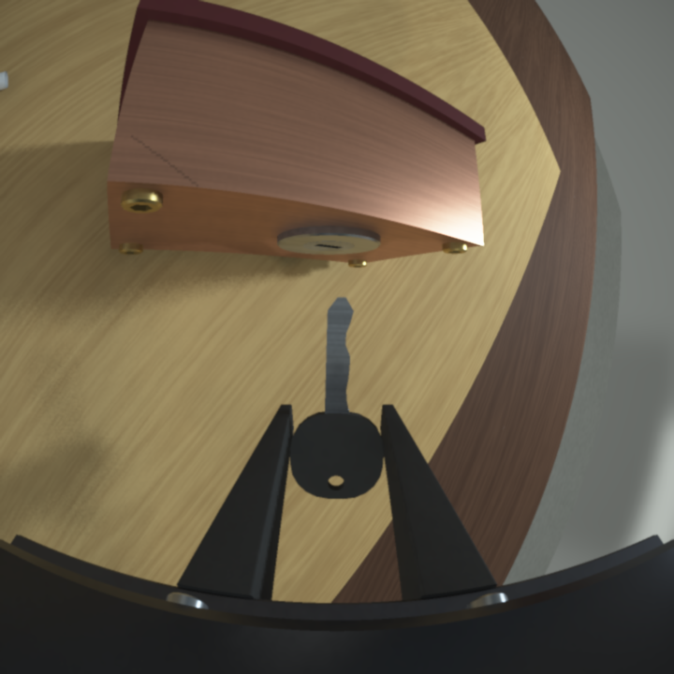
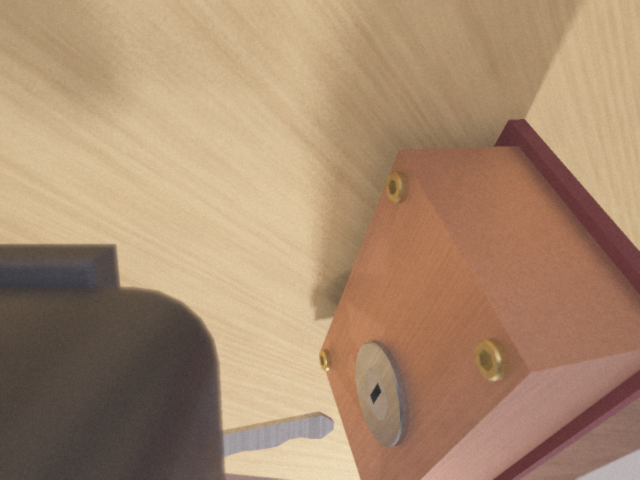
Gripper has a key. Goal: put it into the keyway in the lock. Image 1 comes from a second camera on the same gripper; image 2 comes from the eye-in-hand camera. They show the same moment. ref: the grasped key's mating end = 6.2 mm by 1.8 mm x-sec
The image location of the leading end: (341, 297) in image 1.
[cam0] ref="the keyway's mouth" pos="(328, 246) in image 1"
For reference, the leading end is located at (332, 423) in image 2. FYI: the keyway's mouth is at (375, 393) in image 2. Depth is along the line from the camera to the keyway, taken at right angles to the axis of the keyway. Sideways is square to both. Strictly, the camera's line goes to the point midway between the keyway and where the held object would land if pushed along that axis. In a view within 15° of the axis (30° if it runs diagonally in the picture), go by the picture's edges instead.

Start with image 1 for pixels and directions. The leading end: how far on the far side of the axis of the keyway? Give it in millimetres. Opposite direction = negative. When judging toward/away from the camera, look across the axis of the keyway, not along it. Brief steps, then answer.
Image 1: leading end at (341, 297), keyway at (328, 246)
Image 2: leading end at (332, 423), keyway at (375, 393)
Let g be the gap along the axis, d the offset away from image 1's camera, and s the offset to the right in image 1
s ≈ 3.0 mm
In image 1 it looks 11.6 mm out along the axis: 0.98 g + 0.19 d = 11.6
In image 2 it looks 4.5 mm across the axis (down is positive): -0.55 d + 0.83 s = 4.5
Solving: g = 12.5 mm, d = -3.7 mm
Answer: -3.7

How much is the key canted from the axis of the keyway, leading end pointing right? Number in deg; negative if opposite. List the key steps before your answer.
Leading end at (341, 297)
30 mm back along its center line: (337, 427)
If it were straight, that would be at (341, 426)
The difference has a component of 3.8 px left
At about 4.27 px/mm, that's 3.8 / 4.27 = 0.9 mm
Its back end leans asin(0.9 / 30) = 2° that way, so its leading end points right
Answer: 2

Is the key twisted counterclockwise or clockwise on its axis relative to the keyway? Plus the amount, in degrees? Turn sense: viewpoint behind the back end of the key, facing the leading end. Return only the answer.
35 deg counterclockwise

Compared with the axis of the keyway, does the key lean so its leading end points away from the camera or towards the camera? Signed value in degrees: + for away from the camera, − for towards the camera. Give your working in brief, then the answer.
If it were straight, the key would be seen about 87° from end-on
It's seen about 86° from end-on
Its back end leans 87 - 86 = 1° towards the camera, so its leading end points away from the camera
Answer: 1

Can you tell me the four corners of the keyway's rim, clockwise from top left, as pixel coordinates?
(313, 245), (319, 243), (343, 246), (337, 248)

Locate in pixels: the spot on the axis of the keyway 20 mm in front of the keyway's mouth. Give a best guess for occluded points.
(328, 330)

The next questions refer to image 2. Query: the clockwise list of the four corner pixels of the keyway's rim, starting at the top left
(377, 382), (381, 391), (373, 404), (370, 395)

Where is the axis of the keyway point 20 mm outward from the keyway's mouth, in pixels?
(295, 409)

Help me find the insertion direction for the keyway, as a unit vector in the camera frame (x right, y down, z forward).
[0.94, -0.08, 0.34]

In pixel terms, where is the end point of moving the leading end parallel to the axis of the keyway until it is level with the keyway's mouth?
(382, 412)

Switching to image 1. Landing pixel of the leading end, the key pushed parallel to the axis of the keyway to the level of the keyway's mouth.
(341, 243)

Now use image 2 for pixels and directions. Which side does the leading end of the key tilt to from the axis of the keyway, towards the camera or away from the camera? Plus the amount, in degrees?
2 deg away

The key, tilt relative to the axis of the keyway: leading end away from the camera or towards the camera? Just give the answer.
Away

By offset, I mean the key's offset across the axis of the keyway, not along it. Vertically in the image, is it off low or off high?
Low
